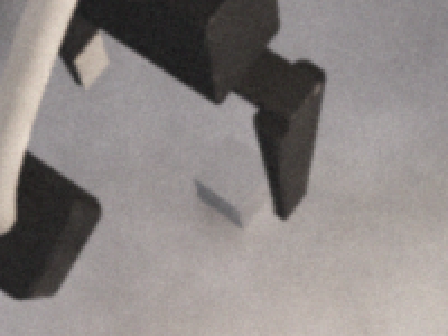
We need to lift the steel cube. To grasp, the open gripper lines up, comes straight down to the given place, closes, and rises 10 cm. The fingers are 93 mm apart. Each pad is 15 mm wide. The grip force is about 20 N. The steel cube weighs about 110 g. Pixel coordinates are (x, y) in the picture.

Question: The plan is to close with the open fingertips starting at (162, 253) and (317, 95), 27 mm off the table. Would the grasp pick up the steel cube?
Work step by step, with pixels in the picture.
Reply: Way in: clear.
Between the pads: nothing. They close 3 mm short of it.
Answer: No
